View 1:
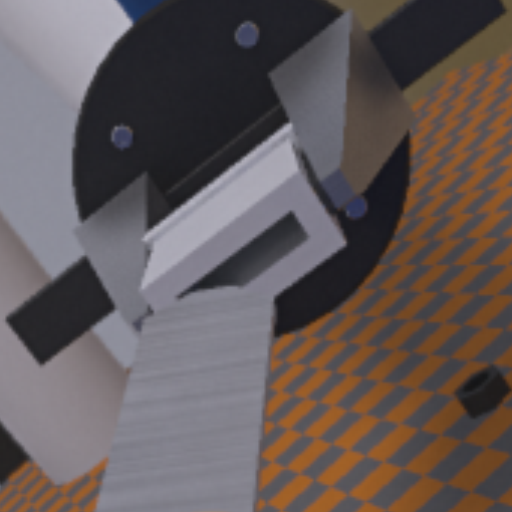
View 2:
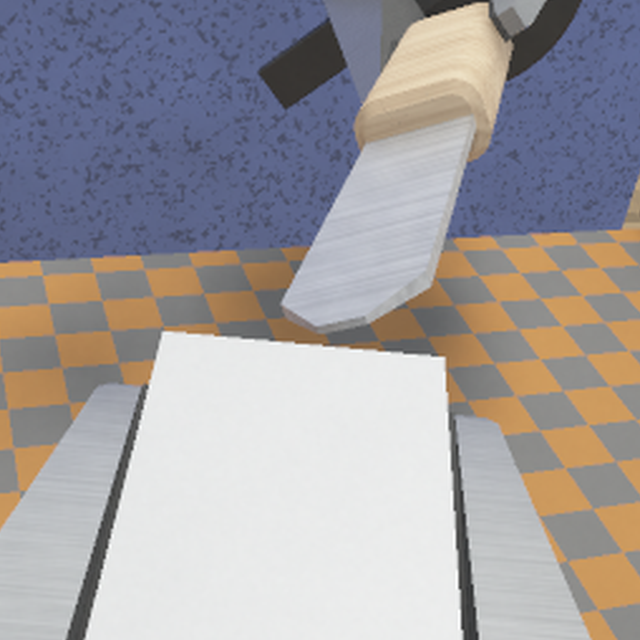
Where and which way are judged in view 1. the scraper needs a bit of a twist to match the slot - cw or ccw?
ccw

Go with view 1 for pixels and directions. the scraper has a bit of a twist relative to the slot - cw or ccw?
cw

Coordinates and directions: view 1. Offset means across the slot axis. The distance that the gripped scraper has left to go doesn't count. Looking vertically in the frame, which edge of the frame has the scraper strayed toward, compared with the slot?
The bottom edge

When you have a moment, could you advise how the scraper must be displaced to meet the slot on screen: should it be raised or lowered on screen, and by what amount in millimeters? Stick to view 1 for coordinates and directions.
Raised, 1.5 mm

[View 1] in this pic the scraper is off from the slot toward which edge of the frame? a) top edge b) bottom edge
b

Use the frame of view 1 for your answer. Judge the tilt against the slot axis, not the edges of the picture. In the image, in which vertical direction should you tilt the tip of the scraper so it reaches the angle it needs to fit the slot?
Down

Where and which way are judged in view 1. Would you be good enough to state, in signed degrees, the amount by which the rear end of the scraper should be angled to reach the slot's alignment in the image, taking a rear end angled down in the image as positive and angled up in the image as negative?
-12.6°

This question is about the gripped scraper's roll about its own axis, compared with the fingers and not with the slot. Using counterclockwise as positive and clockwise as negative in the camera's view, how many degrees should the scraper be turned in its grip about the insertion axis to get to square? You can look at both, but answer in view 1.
-17.0°

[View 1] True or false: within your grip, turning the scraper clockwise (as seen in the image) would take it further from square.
False

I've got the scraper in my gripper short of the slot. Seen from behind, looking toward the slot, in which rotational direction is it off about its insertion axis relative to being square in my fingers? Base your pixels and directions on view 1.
Counter-clockwise

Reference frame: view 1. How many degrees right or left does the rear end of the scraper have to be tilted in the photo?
3.1° right.

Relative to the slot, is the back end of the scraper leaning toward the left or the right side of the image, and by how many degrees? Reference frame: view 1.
Toward the left side, 3.1 degrees

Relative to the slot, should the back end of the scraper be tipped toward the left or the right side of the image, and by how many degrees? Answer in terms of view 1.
Toward the right side, 3.1 degrees

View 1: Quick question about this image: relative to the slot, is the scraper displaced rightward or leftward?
It's displaced leftward.
